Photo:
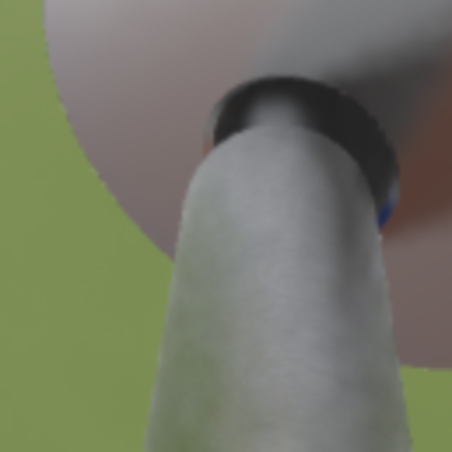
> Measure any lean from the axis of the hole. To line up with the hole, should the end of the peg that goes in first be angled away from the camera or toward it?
toward
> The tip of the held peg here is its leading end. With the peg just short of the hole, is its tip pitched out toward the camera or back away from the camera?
Back away from the camera
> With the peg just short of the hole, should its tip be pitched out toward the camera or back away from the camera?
Out toward the camera
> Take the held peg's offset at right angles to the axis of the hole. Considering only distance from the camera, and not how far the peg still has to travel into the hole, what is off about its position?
It is too far from the camera
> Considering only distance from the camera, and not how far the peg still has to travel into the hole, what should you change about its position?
Move it closer to the camera
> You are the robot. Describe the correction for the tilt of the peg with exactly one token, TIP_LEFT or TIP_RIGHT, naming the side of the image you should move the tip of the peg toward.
TIP_RIGHT
